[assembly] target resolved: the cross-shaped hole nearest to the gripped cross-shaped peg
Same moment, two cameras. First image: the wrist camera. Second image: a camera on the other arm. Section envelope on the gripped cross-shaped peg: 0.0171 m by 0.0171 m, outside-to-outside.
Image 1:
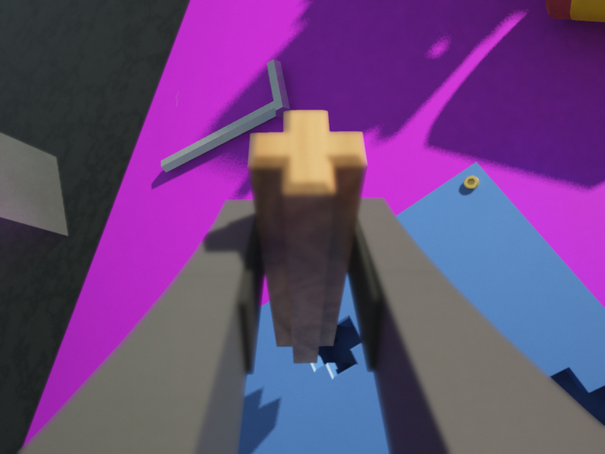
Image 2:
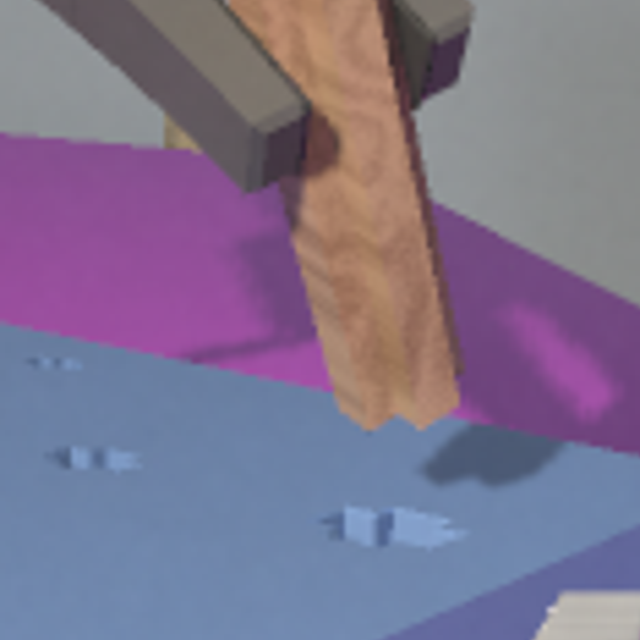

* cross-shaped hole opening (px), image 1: (331, 343)
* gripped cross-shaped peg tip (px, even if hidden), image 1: (304, 336)
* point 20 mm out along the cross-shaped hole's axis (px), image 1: (305, 340)
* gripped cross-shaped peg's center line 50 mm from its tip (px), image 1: (305, 251)
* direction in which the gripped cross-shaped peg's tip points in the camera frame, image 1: [0.00, 0.57, 0.82]
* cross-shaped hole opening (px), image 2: (386, 526)
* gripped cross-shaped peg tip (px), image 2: (404, 396)
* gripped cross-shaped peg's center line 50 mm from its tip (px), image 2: (329, 81)
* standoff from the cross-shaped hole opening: 19 mm
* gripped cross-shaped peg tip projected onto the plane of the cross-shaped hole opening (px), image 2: (395, 528)
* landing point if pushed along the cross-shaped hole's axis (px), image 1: (329, 339)

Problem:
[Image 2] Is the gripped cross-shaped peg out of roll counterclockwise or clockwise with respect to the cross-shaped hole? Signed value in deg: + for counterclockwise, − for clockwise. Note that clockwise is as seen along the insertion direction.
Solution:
-22

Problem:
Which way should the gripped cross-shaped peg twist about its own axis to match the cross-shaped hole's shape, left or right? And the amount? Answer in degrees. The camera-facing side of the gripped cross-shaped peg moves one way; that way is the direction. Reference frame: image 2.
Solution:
right, 22°

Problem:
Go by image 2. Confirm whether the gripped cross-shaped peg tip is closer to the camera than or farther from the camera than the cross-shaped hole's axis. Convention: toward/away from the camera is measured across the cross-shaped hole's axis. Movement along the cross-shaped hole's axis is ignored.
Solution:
closer

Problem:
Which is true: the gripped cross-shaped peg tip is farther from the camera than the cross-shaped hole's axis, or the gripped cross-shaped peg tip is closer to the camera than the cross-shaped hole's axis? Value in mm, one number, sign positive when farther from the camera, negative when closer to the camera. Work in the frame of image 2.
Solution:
-1

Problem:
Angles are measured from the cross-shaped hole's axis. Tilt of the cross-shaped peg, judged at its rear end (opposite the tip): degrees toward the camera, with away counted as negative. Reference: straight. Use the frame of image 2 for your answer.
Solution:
29°

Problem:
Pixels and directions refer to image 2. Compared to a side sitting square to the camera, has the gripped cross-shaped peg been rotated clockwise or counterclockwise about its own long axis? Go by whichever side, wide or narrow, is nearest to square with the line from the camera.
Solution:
counterclockwise

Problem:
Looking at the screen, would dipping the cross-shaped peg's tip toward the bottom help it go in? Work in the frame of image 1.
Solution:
No

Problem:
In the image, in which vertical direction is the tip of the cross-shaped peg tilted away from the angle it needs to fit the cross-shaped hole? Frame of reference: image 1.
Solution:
Down
